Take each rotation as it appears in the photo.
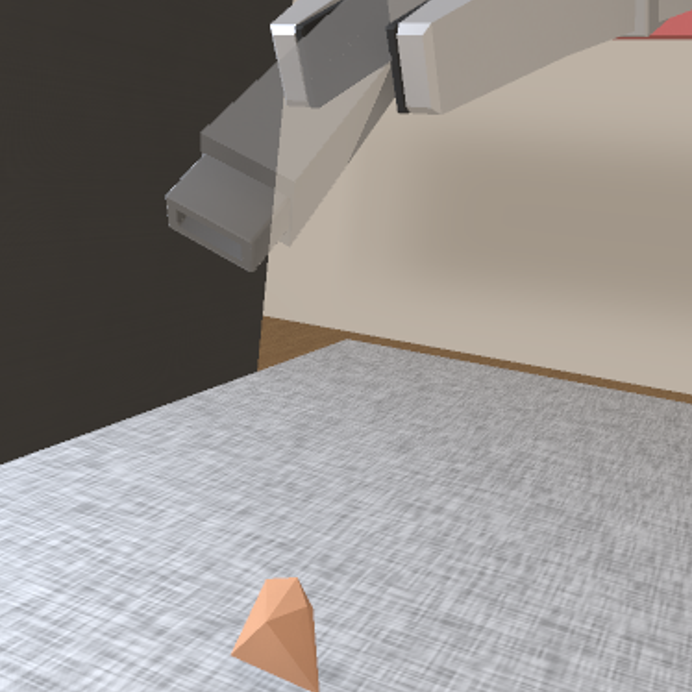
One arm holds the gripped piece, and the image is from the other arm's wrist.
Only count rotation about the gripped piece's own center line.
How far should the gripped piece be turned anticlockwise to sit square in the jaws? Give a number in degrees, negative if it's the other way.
26
